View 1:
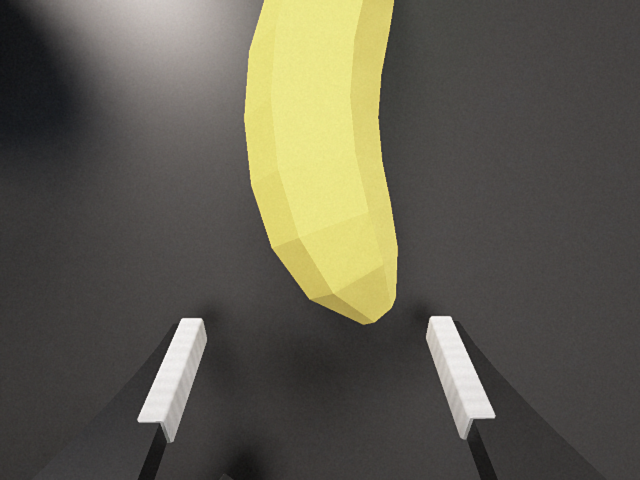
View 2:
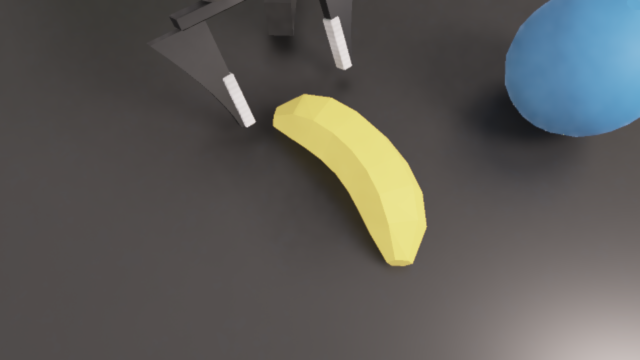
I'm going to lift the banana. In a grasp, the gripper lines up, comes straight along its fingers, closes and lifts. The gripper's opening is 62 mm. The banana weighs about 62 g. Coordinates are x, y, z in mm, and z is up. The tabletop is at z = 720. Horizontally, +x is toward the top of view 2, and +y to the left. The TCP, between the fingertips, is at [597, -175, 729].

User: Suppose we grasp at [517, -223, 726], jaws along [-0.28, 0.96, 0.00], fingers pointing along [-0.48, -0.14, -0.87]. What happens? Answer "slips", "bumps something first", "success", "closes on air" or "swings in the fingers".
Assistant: success
